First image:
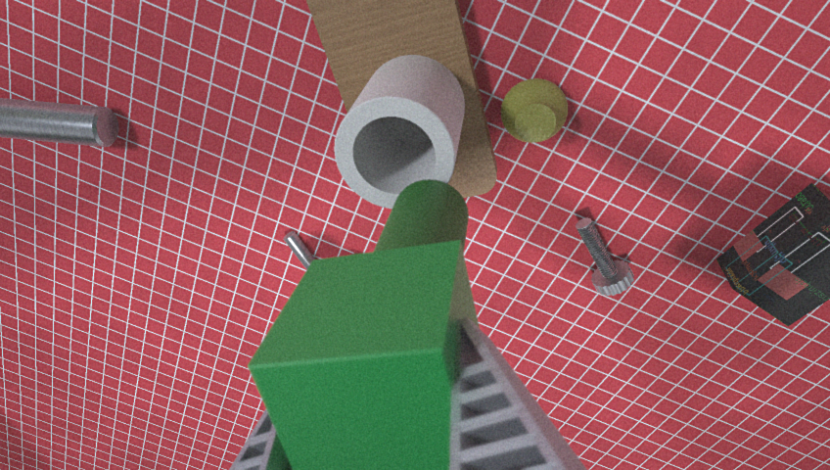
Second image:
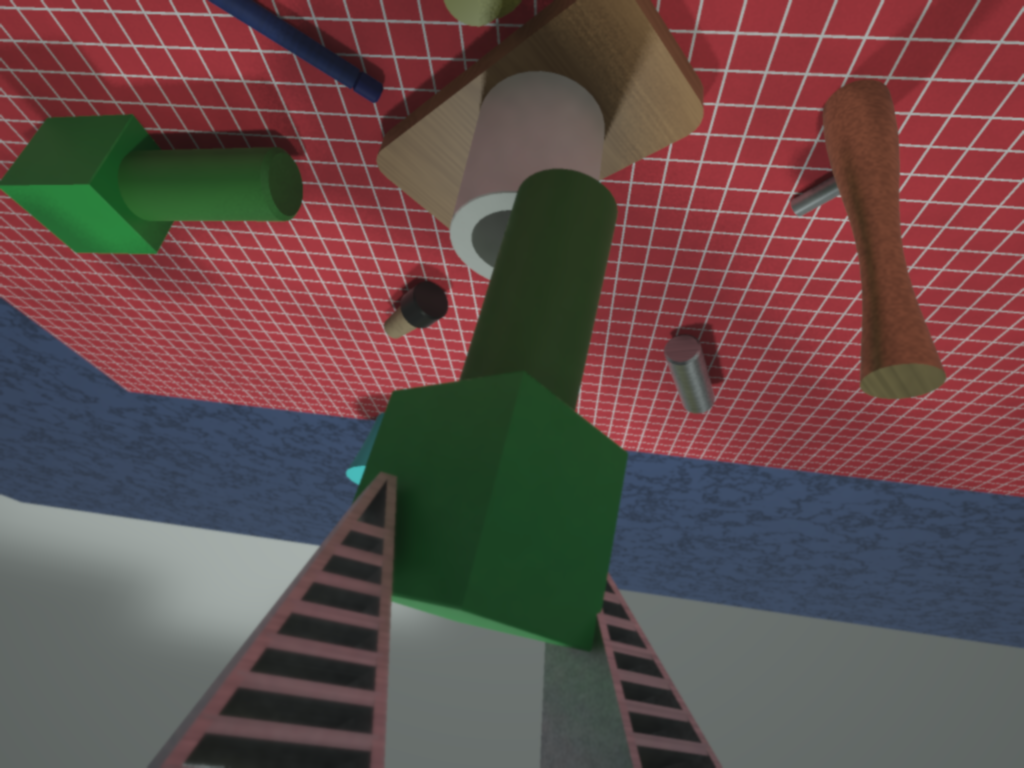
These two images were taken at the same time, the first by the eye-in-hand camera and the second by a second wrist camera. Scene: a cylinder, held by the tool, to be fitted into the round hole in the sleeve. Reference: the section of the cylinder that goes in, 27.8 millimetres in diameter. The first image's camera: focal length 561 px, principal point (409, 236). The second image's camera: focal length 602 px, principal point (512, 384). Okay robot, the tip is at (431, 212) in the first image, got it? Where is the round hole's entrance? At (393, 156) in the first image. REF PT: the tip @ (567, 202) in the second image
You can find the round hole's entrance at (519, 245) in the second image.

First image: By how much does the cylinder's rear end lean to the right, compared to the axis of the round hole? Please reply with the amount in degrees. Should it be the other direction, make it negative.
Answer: -2
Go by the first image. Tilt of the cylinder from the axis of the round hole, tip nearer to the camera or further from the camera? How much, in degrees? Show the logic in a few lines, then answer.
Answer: If it were straight, the cylinder would be seen about 31° from end-on
It's seen about 25° from end-on
Its rear end leans 31 - 25 = 6° nearer to the camera, so its tip points further from the camera
So: 6 degrees further
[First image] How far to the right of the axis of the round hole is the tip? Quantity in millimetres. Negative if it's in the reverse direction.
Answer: 18.9
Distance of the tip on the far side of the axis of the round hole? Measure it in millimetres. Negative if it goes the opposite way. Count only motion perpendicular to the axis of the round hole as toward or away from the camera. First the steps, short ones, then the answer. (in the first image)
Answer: The first image: tip at (431, 212), round hole at (393, 156)
The second image: tip at (567, 202), round hole at (519, 245)
Let g be the gap along the axis, d the offset away from the first image's camera, and s the offset to the right in the first image
s ≈ 18.9 mm
In the first image it looks 13.7 mm out along the axis: 0.45 g + 0.89 d - 0.09 s = 13.7
In the second image it looks -13.7 mm out along the axis: 0.77 g - 0.18 d - 0.62 s = -13.7
Solving: g = 1.3 mm, d = 16.6 mm
So: 16.6
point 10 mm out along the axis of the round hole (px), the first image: (388, 169)
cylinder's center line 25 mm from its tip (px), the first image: (422, 243)
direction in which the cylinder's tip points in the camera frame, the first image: [0.15, -0.45, 0.88]
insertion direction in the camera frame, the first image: [0.15, -0.54, 0.83]
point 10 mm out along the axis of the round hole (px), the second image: (514, 271)
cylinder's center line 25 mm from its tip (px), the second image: (548, 276)
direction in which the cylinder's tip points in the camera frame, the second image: [0.24, -0.88, 0.41]
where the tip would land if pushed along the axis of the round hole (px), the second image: (568, 198)
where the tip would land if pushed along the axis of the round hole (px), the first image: (431, 210)
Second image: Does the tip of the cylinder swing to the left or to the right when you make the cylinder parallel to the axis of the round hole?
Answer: left
